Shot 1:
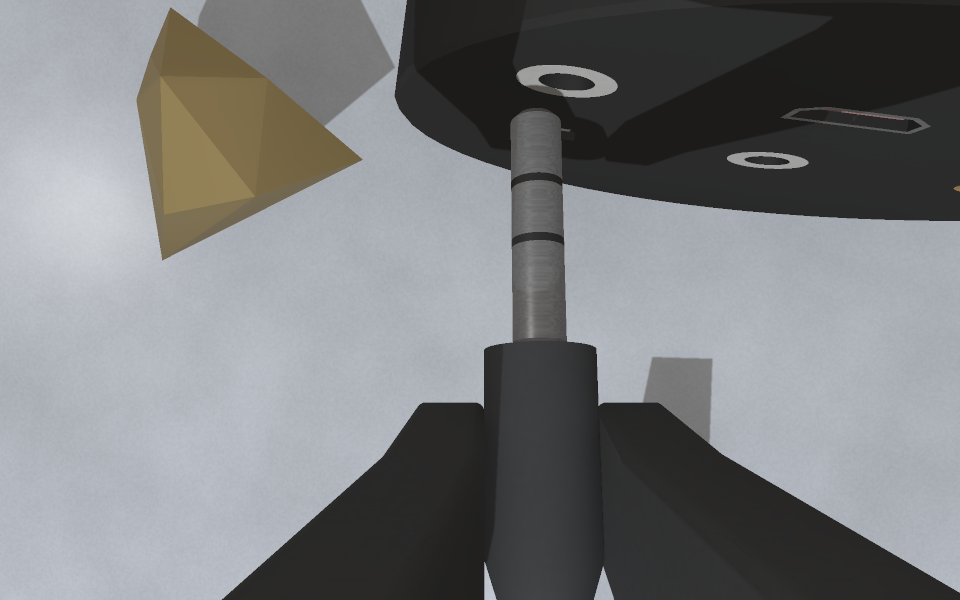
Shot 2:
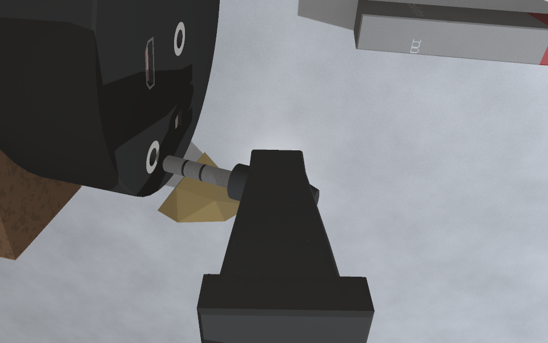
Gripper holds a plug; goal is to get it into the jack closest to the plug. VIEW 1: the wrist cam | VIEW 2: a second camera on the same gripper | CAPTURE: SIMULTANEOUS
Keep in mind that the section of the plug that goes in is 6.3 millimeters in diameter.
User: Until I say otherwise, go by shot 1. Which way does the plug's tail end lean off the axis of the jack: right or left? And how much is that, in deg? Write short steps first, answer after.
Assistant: Tip at (535, 116)
50 mm back along its center line: (543, 529)
If it were straight, that would be at (482, 501)
The difference has a component of 60.7 px right
At about 8.35 px/mm, that's 60.7 / 8.35 = 7.3 mm
Its tail end leans asin(7.3 / 50) = 8° that way, so its tip points left
Final answer: 8° right
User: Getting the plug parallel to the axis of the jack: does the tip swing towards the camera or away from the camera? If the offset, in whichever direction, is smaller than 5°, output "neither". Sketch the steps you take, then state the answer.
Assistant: If it were straight, the plug would be seen about 76° from end-on
It's seen about 62° from end-on
Its tail end leans 76 - 62 = 14° towards the camera, so its tip points away from the camera
Final answer: Towards
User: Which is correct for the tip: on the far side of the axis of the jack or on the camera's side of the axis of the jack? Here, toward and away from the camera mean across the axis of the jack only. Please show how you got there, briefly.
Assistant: Shot 1: tip at (535, 116), jack at (566, 82)
Shot 2: tip at (165, 162), jack at (153, 157)
Let g be the gap along the axis, d the offset away from shot 1's camera, and s the offset to the right in shot 1
s ≈ -3.3 mm
In shot 1 it looks 4.6 mm out along the axis: 0.96 g + 0.28 d + 0.01 s = 4.6
In shot 2 it looks 1.2 mm across the axis (down is positive): -0.63 d - 0.78 s = 1.2
Solving: g = 4.2 mm, d = 2.2 mm
Final answer: Far side
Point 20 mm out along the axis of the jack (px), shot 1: (544, 242)
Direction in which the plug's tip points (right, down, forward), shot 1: [0.00, -0.97, 0.23]
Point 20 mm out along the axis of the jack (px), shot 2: (205, 167)
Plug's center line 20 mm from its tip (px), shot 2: (211, 174)
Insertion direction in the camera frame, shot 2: [-0.98, -0.20, 0.01]
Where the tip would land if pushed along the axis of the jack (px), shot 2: (155, 160)
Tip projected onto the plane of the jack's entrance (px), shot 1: (539, 84)
